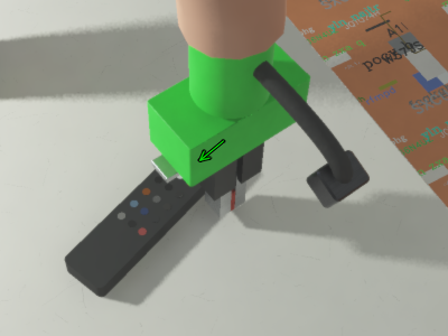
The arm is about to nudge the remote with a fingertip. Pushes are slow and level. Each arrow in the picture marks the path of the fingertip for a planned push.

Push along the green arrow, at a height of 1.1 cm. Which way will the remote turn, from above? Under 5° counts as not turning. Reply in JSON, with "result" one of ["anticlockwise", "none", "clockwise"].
{"result": "none"}
